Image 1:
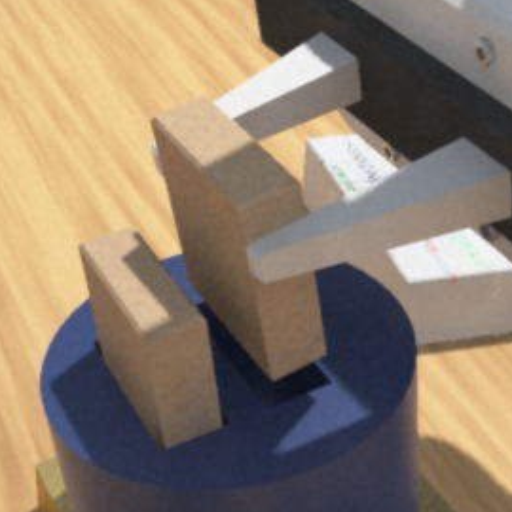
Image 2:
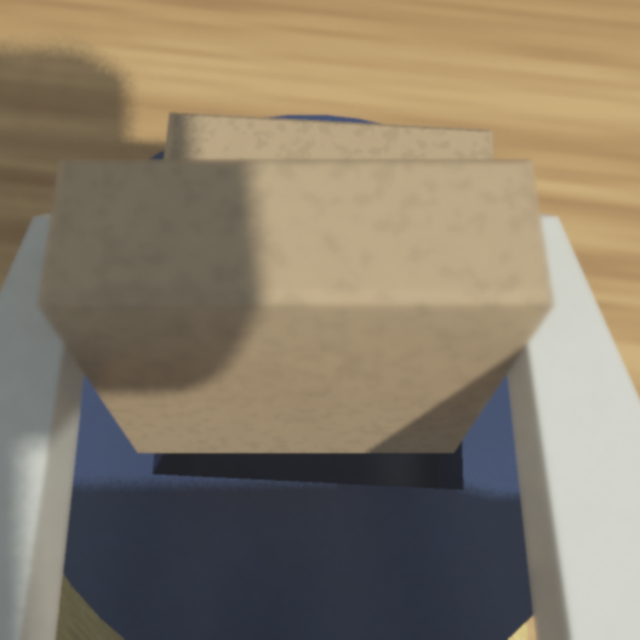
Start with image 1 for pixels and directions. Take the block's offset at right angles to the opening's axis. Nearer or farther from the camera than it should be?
nearer
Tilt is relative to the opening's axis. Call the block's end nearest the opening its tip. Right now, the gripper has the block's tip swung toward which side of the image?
Right
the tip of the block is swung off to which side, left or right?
right
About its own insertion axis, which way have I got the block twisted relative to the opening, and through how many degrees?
Counterclockwise, through 2 degrees.
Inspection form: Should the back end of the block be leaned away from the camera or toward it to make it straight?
The back end should be leaned 3° away from the camera.
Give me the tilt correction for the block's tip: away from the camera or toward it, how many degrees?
Toward the camera, 3°
